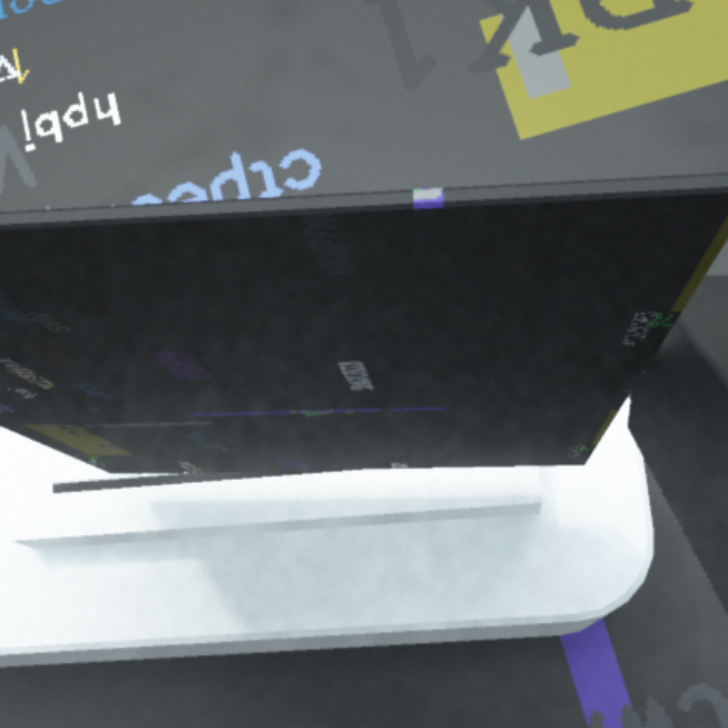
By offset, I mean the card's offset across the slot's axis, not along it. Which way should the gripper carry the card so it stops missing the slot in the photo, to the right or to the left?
It should carry it to the left.
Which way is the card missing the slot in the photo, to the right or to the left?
It's missing it to the right.
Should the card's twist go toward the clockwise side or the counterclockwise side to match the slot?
counterclockwise
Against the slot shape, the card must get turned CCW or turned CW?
CCW
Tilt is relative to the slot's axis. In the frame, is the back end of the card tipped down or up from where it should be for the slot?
down
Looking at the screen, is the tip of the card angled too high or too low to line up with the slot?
Too high
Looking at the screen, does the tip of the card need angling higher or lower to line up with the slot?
Lower
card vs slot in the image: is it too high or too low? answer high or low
low
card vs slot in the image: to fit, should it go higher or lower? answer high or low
high
